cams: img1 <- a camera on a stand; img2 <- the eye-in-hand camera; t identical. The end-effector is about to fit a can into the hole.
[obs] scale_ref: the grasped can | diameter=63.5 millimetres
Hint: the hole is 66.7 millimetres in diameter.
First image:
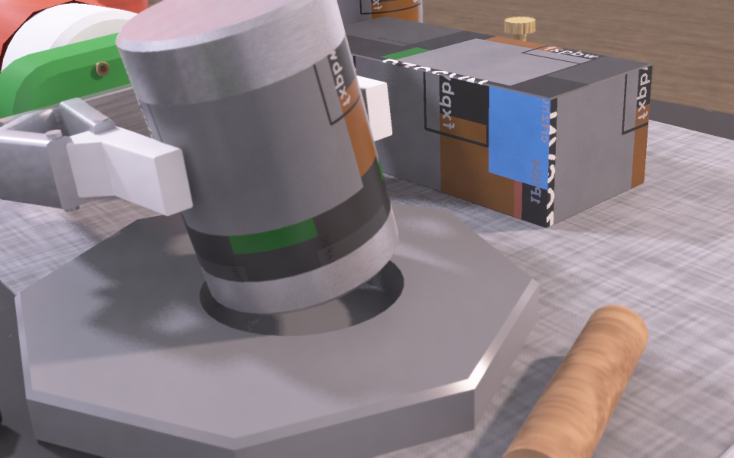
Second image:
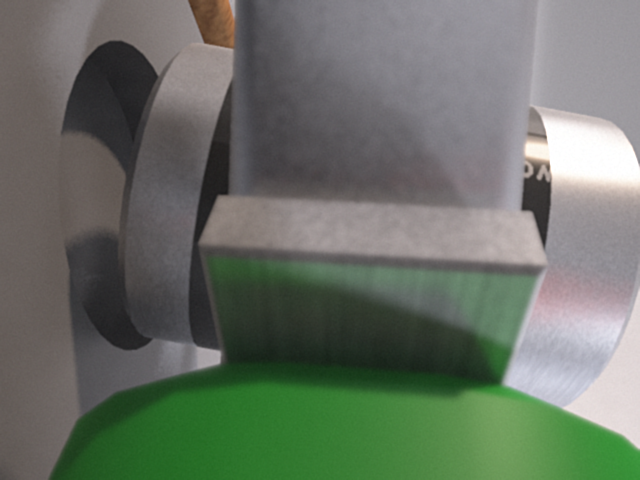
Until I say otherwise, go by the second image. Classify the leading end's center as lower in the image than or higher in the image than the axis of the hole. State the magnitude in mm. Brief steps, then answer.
Leading end at (172, 191), hole at (140, 198)
Gap along the axis ≈ 7.9 mm
Pushed straight in, it lands at (137, 192)
Its miss has a component of 6.4 px toward the top of the picture
Scale that way ≈ 4.52 px/mm
Offset = 6.4 / 4.52 = 1.4 mm
=> 1.4 mm higher
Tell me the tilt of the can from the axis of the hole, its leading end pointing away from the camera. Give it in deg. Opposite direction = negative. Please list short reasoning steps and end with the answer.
If it were straight, the can would be seen about 71° from end-on
It's seen about 75° from end-on
Its rear end leans 75 - 71 = 4° further from the camera, so its leading end points nearer to the camera
=> -4
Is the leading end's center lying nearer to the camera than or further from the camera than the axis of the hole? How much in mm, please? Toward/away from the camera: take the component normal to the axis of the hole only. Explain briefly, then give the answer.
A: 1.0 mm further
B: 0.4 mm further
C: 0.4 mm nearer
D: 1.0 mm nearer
The second image: leading end at (172, 191), hole at (140, 198)
The first image: leading end at (304, 261), hole at (302, 285)
Let g be the gap along the axis, d the offset away from the second image's camera, and s the offset downward in the second image
s ≈ -1.4 mm
In the second image it looks 6.9 mm out along the axis: 0.92 g + 0.38 d = 6.9
In the first image it looks 7.5 mm out along the axis: 0.89 g - 0.45 d + 0.01 s = 7.5
Solving: g = 7.9 mm, d = -1.0 mm
=> D
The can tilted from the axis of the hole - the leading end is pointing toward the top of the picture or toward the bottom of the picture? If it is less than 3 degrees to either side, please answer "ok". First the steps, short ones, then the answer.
Leading end at (172, 191)
50 mm back along its center line: (396, 233)
If it were straight, that would be at (402, 186)
The difference has a component of 47.0 px toward the bottom of the picture
At about 4.62 px/mm, that's 47.0 / 4.62 = 10.2 mm
Its rear end leans asin(10.2 / 50) = 12° that way, so its leading end points toward the top of the picture
=> Up
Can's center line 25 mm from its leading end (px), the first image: (283, 194)
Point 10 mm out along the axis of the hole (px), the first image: (299, 257)
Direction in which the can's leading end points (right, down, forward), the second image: [-0.98, -0.18, 0.00]
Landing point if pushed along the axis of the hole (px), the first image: (306, 283)
